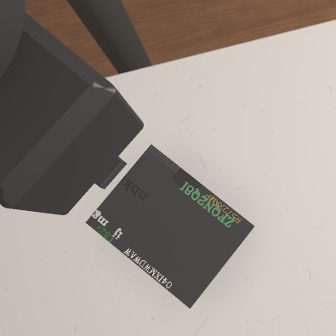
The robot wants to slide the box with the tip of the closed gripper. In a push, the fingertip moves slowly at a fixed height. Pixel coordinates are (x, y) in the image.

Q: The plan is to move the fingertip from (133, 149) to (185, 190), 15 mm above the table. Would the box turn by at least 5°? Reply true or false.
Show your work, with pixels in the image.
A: In the image, it goes mostly right.
The center of mass is at (175, 225).
The push's line passes above the center of mass.
Pushing right, above the center of mass, turns it clockwise.
Answer: true
